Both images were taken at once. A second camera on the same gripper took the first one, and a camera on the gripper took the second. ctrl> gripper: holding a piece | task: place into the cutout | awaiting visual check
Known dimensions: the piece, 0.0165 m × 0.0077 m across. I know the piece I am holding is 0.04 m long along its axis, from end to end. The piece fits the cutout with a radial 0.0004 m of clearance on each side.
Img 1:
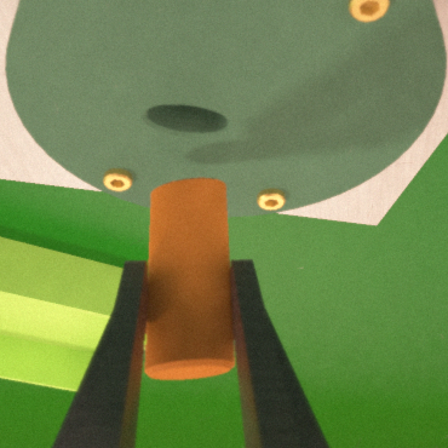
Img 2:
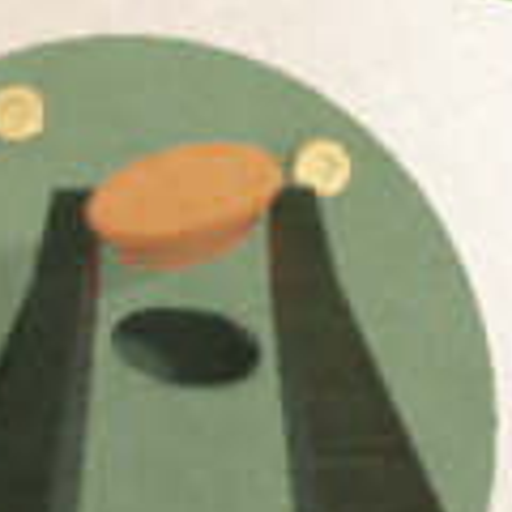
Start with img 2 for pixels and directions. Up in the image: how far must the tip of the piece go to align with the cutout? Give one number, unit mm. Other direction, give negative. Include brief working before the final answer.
Leading end at (184, 232), cutout at (186, 346)
Gap along the axis ≈ 8.0 mm
Pushed straight in, it lands at (182, 237)
Its miss has a component of 108.4 px up in the image
Scale that way ≈ 8.89 px/mm
Offset = 108.4 / 8.89 = 12.2 mm
Final answer: -12.2

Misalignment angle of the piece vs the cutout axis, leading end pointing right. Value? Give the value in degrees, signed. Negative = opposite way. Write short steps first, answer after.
Leading end at (184, 232)
30 mm back along its center line: (184, 205)
If it were straight, that would be at (197, 204)
The difference has a component of 12.6 px left
At about 11.09 px/mm, that's 12.6 / 11.09 = 1.1 mm
Its tail end leans asin(1.1 / 30) = 2° that way, so its leading end points right
Final answer: 2

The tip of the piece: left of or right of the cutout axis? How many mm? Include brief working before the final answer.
Leading end at (184, 232), cutout at (186, 346)
Gap along the axis ≈ 8.0 mm
Pushed straight in, it lands at (182, 237)
Its miss has a component of 5.0 px left
Scale that way ≈ 8.64 px/mm
Offset = 5.0 / 8.64 = 0.6 mm
Final answer: 0.6 mm left

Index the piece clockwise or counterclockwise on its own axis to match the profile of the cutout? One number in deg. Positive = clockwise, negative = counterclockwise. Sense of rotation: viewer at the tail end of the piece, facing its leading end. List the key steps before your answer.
Across its leading end, its midline runs from (121, 248) to (247, 216)
Matched to the cutout, that would run from (120, 221) to (248, 243)
So it's rolled about 24° counterclockwise
Final answer: 24

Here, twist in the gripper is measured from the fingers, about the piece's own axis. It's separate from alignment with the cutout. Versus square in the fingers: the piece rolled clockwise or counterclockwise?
Counterclockwise

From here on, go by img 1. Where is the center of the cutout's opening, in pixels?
(187, 121)

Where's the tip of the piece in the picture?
(188, 186)

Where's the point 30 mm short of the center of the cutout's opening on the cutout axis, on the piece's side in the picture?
(181, 247)

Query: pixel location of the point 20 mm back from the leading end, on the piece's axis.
(188, 270)

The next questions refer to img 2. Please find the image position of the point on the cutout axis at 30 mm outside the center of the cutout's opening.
(198, 345)

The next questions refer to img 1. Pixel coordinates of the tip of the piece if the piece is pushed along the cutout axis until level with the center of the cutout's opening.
(189, 157)

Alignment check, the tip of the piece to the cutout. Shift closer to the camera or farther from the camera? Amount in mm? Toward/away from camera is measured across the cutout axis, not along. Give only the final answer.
12.2 mm closer

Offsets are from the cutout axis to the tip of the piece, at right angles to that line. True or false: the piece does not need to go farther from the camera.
True
